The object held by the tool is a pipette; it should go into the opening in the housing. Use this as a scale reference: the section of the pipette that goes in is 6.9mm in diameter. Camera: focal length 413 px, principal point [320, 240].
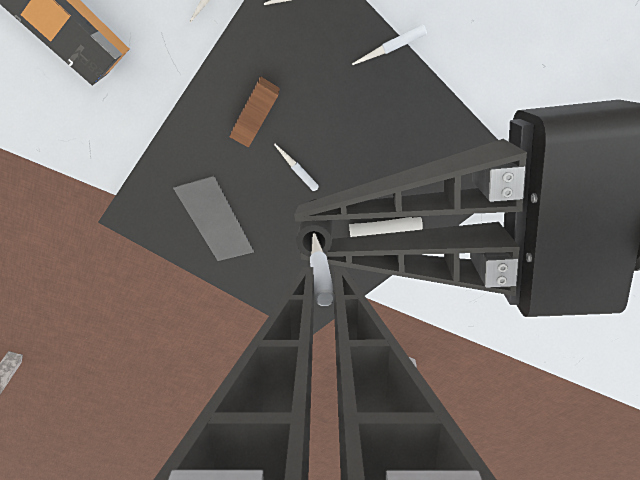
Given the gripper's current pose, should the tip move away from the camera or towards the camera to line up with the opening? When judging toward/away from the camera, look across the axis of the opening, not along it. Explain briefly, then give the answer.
Tip at [314, 234], opening at [314, 241]
Gap along the axis ≈ 2.2 mm
Pushed straight in, it lands at [314, 233]
Its miss has a component of 8.7 px towards the camera
Scale that way ≈ 1.61 px/mm
Offset = 8.7 / 1.61 = 5.4 mm
=> Away
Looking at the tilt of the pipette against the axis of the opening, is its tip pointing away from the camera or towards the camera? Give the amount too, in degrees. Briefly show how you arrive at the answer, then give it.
Tip at [314, 234]
50 mm back along its center line: [321, 278]
If it were straight, that would be at [308, 276]
The difference has a component of 1.2 px away from the camera
At about 1.95 px/mm, that's 1.2 / 1.95 = 0.6 mm
Its rear end leans asin(0.6 / 50) = 1° that way, so its tip points towards the camera
=> Towards, 1 degree
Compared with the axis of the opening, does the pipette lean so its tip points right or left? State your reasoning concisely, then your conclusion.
Tip at [314, 234]
50 mm back along its center line: [321, 278]
If it were straight, that would be at [308, 276]
The difference has a component of 14.0 px right
At about 2.2 px/mm, that's 14.0 / 2.2 = 6.4 mm
Its rear end leans asin(6.4 / 50) = 7° that way, so its tip points left
=> Left
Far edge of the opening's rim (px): [312, 252]
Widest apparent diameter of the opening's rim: 23 px
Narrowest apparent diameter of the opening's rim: 21 px
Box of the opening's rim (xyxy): [302, 231, 325, 252]
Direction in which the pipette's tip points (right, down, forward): [-0.08, -0.41, 0.91]
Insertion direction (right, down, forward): [0.04, -0.39, 0.92]
